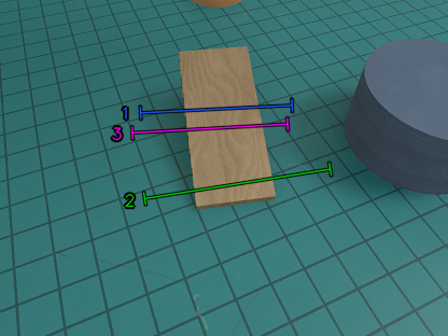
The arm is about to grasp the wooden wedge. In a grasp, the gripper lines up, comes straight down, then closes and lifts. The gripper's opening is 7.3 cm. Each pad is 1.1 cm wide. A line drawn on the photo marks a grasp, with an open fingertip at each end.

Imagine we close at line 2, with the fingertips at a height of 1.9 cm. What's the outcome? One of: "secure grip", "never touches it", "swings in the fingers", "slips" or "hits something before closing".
never touches it
